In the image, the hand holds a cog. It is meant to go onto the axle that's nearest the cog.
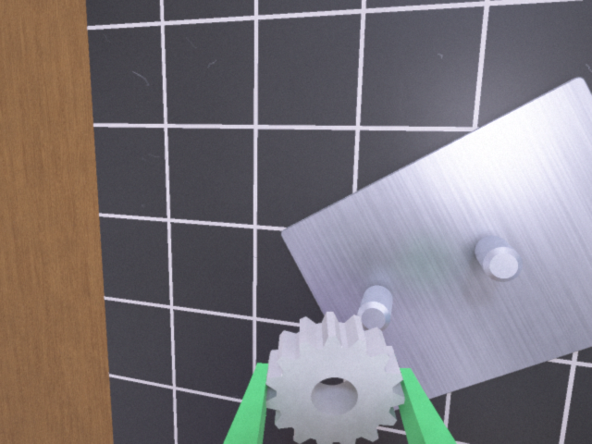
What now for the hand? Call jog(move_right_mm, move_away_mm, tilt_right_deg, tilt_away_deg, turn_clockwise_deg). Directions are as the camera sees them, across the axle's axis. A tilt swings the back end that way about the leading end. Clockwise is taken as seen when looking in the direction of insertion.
jog(9.2, -3.6, -16, -5, 0)
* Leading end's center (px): (331, 367)
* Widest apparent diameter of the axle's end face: 24 px
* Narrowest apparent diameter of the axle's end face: 22 px
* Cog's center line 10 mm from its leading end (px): (333, 388)
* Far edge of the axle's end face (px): (370, 329)
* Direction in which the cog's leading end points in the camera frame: [0.02, -0.31, 0.95]
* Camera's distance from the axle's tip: 17.9 cm
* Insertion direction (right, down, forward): [0.27, -0.17, 0.95]
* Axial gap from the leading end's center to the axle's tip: 40.7 mm
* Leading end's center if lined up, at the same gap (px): (362, 368)
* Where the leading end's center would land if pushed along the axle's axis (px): (349, 319)
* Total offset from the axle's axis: 9.9 mm
